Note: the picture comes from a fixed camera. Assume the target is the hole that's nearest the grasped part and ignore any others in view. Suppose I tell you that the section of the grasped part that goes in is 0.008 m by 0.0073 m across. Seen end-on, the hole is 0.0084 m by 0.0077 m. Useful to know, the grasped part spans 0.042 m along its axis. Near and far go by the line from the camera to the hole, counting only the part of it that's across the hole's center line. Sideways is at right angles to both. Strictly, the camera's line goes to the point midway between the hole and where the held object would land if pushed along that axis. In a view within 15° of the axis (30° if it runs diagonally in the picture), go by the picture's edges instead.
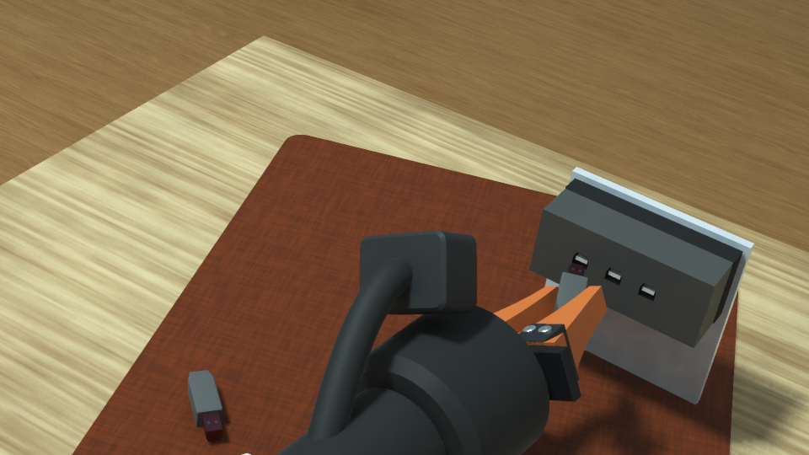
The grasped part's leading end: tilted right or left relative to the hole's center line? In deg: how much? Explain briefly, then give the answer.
Leading end at (576, 270)
20 mm back along its center line: (571, 291)
If it were straight, that would be at (557, 289)
The difference has a component of 12.1 px right
At about 2.12 px/mm, that's 12.1 / 2.12 = 5.7 mm
Its rear end leans asin(5.7 / 20) = 17° that way, so its leading end points left
So: 17 deg left
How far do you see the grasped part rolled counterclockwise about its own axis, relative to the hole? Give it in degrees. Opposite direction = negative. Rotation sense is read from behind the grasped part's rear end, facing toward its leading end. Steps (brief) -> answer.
Across its leading end, its midline runs from (568, 268) to (584, 271)
Matched to the hole, that would run from (568, 268) to (584, 272)
So it's rolled about 0°
So: 0
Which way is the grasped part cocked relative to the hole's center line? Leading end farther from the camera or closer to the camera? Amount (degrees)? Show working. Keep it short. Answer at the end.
Leading end at (576, 270)
20 mm back along its center line: (571, 291)
If it were straight, that would be at (557, 289)
The difference has a component of 6.2 px closer to the camera
At about 1.6 px/mm, that's 6.2 / 1.6 = 3.9 mm
Its rear end leans asin(3.9 / 20) = 11° that way, so its leading end points farther from the camera
So: 11 deg farther
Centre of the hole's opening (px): (580, 260)
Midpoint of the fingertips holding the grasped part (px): (577, 297)
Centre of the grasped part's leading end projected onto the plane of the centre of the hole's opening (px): (584, 261)
